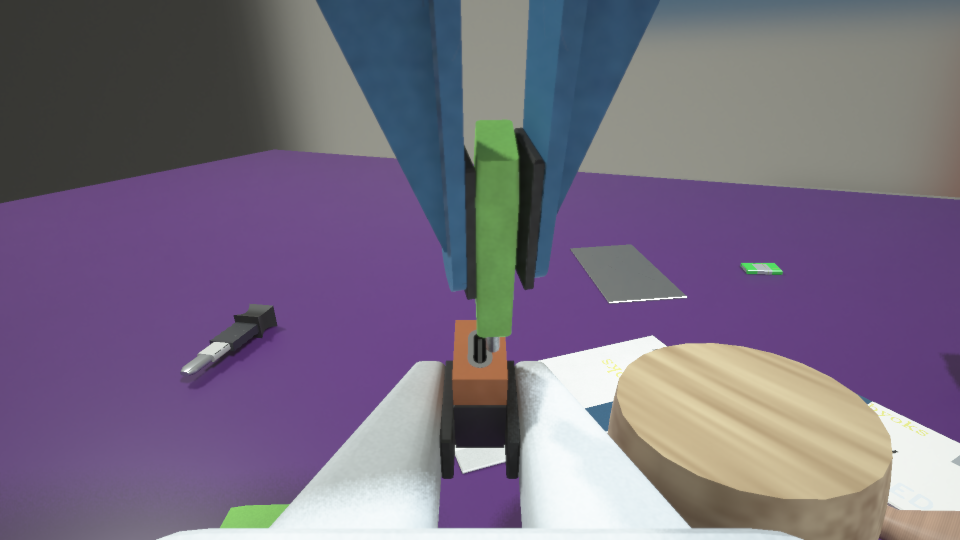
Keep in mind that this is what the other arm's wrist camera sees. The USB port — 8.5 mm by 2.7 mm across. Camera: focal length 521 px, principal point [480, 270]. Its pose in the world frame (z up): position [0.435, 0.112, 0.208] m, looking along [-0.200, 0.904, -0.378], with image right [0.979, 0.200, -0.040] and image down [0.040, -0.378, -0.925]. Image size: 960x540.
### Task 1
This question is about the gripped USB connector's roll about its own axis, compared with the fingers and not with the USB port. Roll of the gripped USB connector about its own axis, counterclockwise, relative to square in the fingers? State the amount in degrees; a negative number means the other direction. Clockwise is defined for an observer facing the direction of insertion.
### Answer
-12

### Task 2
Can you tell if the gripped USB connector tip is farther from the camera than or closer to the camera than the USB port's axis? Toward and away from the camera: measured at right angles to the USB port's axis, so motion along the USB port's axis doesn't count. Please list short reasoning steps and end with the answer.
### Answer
Tip at [491, 336], USB port at [480, 347]
Gap along the axis ≈ 6.9 mm
Pushed straight in, it lands at [491, 360]
Its miss has a component of 12.6 px closer to the camera
Scale that way ≈ 3.65 px/mm
Offset = 12.6 / 3.65 = 3.5 mm
Final answer: Closer

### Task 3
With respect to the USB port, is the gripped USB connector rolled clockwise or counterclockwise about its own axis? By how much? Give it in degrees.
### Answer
2° counterclockwise

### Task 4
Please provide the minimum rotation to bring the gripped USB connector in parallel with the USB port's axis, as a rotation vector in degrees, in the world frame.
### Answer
[-4, -1, 0]

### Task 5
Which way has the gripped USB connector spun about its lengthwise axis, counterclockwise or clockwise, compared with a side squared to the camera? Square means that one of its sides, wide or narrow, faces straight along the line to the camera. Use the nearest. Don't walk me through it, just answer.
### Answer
Counterclockwise

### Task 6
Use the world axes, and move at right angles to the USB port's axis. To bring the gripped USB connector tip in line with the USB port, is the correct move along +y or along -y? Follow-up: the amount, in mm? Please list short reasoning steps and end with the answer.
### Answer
Move right ≈ -2.4 mm, along [0.98, 0.19, -0.04]
Move farther from the camera ≈ 3.5 mm, along [-0.17, 0.95, 0.27]
y: -2.4 × 0.19 + 3.5 × 0.95 = 2.9 mm
Final answer: 2.9 mm +y

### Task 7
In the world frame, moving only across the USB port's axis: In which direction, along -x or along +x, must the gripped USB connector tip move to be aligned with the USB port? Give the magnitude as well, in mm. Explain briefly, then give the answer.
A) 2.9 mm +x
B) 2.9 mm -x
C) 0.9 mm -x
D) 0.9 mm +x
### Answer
Move right ≈ -2.4 mm, along [0.98, 0.19, -0.04]
Move farther from the camera ≈ 3.5 mm, along [-0.17, 0.95, 0.27]
x: -2.4 × 0.98 + 3.5 × -0.17 = -2.9 mm
Final answer: B

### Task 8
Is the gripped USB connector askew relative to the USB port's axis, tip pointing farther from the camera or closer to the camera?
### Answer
Farther

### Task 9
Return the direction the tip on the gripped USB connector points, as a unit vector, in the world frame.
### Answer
[-0.10, 0.32, -0.94]

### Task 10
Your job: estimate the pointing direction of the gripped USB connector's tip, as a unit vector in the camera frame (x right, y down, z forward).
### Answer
[0.00, 0.74, 0.67]

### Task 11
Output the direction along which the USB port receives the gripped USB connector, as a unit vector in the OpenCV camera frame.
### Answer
[0.00, 0.79, 0.62]
